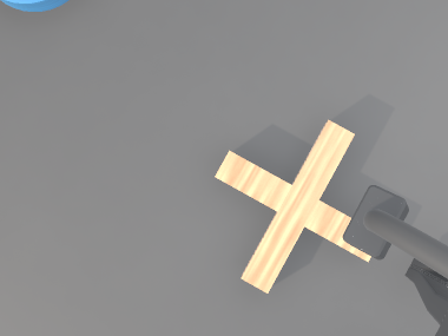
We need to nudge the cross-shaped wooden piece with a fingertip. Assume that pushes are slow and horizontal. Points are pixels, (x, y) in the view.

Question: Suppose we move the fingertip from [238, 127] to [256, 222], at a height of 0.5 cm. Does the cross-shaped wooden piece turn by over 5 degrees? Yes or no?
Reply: Yes
